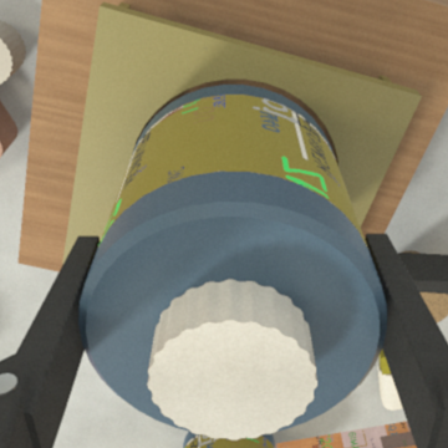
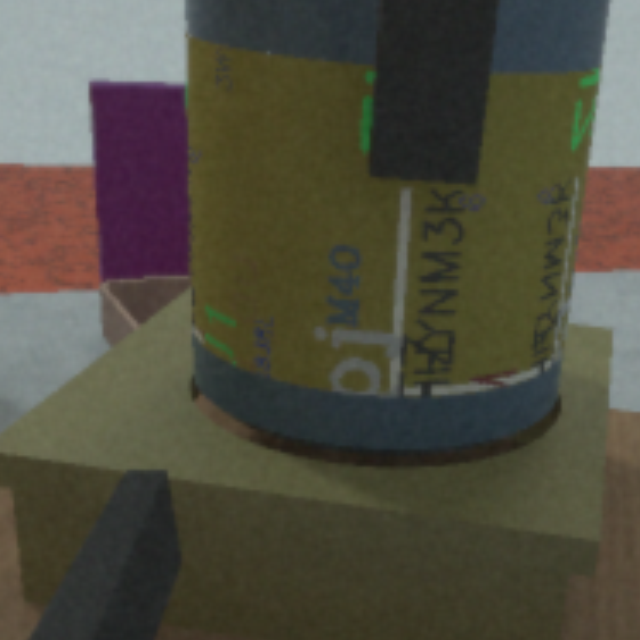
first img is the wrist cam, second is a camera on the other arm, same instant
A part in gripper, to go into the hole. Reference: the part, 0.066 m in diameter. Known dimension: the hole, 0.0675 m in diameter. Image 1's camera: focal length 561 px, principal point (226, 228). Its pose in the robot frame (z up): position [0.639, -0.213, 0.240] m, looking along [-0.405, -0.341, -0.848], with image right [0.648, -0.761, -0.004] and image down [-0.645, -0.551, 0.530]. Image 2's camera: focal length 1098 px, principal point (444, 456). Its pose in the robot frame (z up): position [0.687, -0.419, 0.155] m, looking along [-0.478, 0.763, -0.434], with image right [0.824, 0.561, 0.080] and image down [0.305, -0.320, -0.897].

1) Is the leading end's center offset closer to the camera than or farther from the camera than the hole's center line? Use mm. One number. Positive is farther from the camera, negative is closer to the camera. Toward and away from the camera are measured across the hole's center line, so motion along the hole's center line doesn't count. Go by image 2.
0.5
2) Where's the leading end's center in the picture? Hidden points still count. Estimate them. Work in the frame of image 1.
(232, 182)
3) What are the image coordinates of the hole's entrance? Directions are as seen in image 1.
(234, 181)
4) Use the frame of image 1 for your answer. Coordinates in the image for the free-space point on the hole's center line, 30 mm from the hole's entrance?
(235, 231)
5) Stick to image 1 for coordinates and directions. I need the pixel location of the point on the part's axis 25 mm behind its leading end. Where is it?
(232, 222)
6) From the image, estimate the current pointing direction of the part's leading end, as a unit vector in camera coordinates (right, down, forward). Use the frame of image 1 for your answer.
[0.01, -0.53, 0.85]
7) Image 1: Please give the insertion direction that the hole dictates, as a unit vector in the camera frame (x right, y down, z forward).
[0.00, -0.53, 0.85]
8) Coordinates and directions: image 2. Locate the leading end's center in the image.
(377, 382)
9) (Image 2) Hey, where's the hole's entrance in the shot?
(378, 385)
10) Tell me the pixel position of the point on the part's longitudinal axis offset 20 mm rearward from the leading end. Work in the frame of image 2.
(383, 277)
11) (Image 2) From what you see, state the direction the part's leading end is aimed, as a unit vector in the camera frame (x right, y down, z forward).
[-0.08, 0.90, 0.43]
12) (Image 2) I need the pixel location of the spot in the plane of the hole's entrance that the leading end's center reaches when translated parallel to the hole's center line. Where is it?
(377, 384)
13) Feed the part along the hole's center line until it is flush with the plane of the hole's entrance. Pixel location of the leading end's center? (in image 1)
(232, 182)
